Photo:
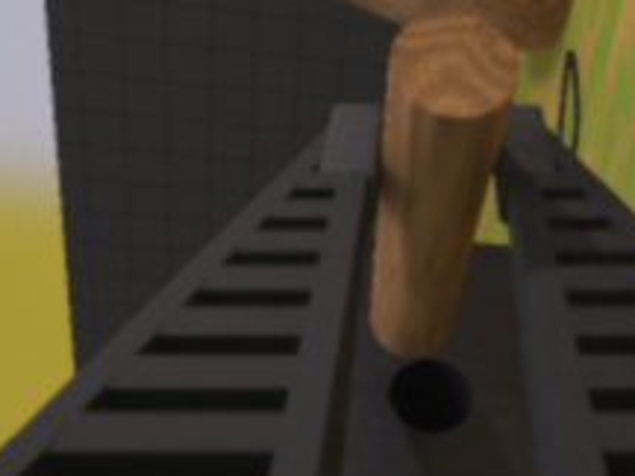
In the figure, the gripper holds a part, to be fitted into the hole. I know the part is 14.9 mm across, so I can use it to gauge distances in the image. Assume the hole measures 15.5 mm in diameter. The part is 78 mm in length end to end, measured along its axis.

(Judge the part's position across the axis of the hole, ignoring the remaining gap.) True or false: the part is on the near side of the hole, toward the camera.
False

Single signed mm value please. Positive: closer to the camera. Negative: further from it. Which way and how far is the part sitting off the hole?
-7.4

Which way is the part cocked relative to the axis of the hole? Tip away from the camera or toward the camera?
Away

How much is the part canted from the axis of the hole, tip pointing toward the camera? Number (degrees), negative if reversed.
-22
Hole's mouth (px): (430, 394)
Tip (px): (411, 315)
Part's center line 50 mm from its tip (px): (434, 182)
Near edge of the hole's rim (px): (425, 432)
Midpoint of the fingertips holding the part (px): (438, 124)
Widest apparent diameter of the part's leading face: 81 px
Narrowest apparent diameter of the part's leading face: 79 px
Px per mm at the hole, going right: 5.5
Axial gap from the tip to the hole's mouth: 10.5 mm
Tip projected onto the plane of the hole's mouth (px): (405, 355)
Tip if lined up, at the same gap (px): (437, 353)
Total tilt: 22°
